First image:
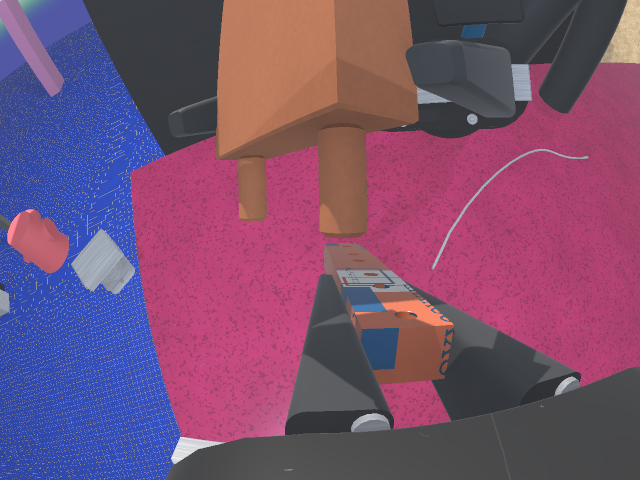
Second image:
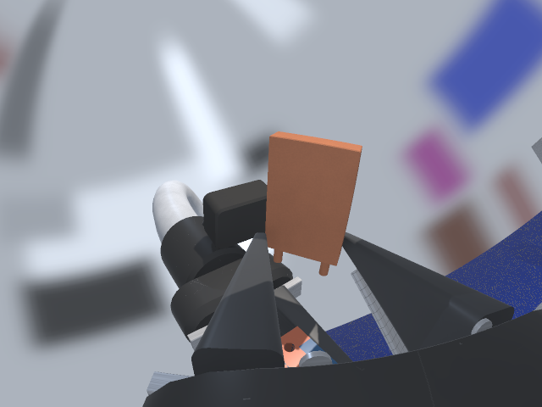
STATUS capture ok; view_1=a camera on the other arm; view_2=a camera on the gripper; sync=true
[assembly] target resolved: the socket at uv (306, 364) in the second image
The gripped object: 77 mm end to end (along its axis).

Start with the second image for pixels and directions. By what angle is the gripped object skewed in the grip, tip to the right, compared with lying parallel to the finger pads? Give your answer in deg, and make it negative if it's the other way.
-1
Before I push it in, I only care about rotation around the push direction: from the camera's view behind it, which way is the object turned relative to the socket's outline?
Counterclockwise
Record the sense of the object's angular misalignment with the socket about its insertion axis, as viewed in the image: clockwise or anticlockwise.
anticlockwise
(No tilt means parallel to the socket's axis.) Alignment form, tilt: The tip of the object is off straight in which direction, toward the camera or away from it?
The tip is off straight by 2° toward the camera.
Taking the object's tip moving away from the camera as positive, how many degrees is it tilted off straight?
-2°
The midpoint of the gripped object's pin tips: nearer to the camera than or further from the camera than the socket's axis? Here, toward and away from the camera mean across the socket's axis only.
Further
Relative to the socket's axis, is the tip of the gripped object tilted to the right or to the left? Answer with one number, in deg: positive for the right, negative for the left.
-1
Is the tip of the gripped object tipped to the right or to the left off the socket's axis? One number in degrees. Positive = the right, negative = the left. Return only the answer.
-1
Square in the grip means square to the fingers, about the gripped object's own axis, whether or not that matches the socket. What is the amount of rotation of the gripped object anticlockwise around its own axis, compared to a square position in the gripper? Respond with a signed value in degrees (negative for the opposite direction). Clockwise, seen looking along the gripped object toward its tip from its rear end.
-25
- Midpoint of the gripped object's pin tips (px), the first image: (286, 226)
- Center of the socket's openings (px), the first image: (391, 298)
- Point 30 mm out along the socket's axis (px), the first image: (397, 200)
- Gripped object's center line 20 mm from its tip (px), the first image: (284, 98)
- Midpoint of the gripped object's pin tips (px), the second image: (300, 267)
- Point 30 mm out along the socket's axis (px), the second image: (314, 337)
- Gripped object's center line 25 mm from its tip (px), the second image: (305, 233)
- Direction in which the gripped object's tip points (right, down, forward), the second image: [-0.05, 0.88, 0.48]
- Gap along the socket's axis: 25.3 mm
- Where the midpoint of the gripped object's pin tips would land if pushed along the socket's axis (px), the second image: (296, 294)
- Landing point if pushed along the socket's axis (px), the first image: (287, 372)
